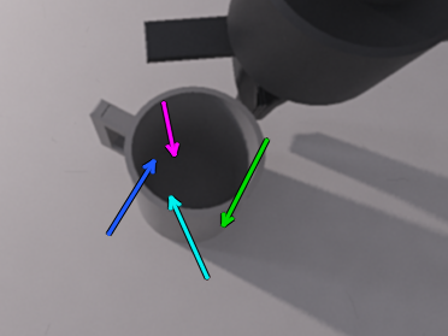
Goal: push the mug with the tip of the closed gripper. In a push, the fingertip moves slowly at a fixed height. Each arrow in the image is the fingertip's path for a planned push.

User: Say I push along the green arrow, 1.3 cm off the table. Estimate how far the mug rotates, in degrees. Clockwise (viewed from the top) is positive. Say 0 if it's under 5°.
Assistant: 56
